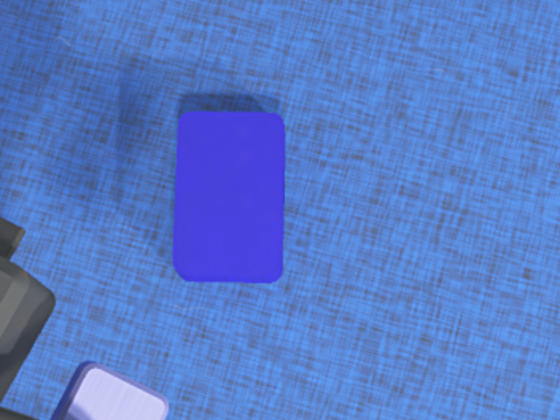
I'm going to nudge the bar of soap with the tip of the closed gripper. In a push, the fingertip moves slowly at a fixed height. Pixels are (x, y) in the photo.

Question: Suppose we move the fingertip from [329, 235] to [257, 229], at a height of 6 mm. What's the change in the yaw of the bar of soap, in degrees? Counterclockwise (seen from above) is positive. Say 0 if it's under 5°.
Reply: -20
